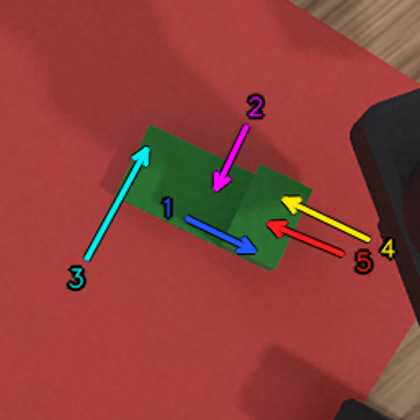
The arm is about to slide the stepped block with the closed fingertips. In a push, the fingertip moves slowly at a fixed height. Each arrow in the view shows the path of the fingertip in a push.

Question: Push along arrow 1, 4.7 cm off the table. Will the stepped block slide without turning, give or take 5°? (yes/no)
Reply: no
